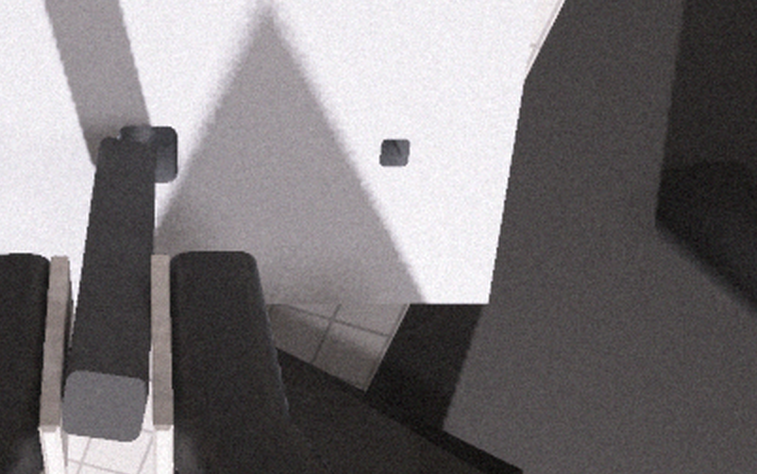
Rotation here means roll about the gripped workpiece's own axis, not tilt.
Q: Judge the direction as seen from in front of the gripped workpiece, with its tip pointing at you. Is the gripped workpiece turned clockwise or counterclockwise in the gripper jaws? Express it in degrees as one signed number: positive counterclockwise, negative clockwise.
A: +10

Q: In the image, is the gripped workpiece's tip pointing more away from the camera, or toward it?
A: away

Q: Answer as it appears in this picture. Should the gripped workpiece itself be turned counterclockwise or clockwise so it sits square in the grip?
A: counterclockwise

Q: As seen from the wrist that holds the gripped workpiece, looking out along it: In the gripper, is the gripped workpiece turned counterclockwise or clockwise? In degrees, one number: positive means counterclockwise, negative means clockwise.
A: -10

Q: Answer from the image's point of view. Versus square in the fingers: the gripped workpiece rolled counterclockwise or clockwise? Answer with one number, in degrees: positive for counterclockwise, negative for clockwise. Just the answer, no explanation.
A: -10
